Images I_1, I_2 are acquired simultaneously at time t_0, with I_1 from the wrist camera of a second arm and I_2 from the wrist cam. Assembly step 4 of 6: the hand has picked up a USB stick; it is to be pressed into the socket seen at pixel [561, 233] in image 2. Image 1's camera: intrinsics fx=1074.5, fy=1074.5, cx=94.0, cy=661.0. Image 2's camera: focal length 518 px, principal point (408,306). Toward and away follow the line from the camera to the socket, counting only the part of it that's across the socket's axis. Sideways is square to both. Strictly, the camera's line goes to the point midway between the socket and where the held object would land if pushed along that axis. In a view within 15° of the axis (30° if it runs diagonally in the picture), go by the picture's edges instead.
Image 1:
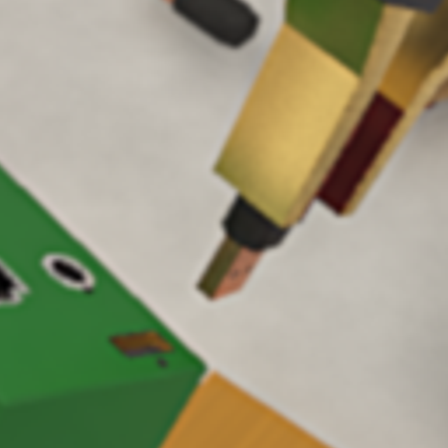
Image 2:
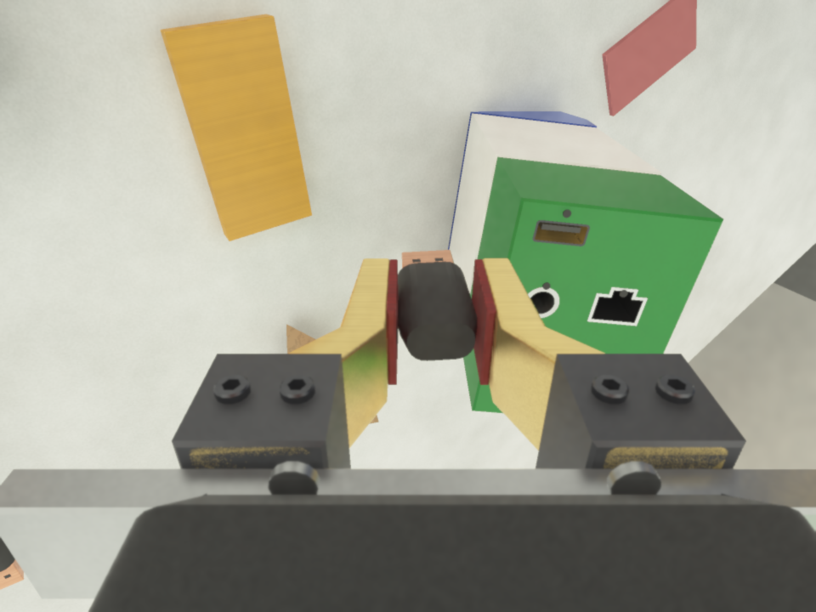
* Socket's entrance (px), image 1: (141,343)
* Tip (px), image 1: (217,289)
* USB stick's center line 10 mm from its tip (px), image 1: (244,244)
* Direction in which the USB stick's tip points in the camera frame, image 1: [-0.42, 0.59, 0.69]
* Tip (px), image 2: (426,259)
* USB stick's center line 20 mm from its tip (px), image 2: (433,297)
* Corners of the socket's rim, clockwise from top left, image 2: (538,221), (588,226), (582,244), (534,239)
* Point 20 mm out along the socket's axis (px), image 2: (586,270)
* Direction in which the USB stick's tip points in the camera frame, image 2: [-0.04, -0.48, 0.87]
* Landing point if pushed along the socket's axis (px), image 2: (425,256)
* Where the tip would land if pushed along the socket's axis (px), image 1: (213,296)

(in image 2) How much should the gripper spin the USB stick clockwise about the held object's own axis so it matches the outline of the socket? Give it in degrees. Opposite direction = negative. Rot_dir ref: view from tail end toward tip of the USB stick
8.5

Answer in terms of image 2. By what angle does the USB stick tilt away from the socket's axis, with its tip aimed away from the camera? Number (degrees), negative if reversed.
1.2

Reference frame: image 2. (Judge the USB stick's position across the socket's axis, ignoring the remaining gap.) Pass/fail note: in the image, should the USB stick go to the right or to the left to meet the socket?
To the right

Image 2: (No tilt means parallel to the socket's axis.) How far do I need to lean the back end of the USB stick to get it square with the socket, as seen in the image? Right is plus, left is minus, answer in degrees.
-2.5°
